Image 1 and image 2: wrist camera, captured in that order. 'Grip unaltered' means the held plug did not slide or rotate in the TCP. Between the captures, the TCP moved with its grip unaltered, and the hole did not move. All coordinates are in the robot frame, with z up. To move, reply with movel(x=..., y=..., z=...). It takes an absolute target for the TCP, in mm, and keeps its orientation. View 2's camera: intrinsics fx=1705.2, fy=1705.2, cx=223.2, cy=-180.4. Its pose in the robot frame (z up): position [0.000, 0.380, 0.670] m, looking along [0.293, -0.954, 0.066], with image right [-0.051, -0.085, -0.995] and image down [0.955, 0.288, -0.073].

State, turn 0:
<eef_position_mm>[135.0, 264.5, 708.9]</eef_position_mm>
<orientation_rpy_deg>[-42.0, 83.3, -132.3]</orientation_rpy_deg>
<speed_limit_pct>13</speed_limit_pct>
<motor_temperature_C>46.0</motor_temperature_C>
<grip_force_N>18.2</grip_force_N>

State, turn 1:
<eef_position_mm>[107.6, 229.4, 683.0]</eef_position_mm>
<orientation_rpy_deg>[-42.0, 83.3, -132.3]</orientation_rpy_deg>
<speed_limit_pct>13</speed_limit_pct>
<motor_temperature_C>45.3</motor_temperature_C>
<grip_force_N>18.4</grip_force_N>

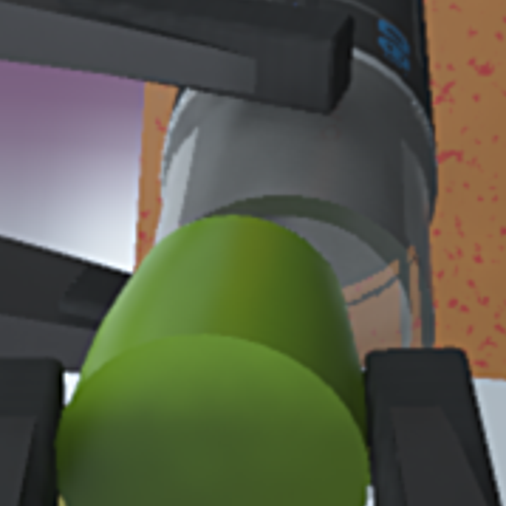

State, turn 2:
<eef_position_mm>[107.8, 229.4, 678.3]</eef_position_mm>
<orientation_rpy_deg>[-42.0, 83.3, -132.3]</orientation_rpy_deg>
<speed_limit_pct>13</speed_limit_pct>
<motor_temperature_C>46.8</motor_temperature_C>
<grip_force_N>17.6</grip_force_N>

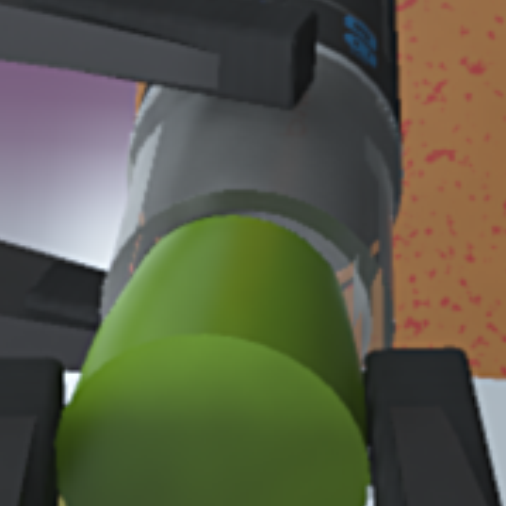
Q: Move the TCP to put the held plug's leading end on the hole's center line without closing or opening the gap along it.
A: movel(x=117.1, y=229.4, z=677.6)

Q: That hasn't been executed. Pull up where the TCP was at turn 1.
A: [107.6, 229.4, 683.0]
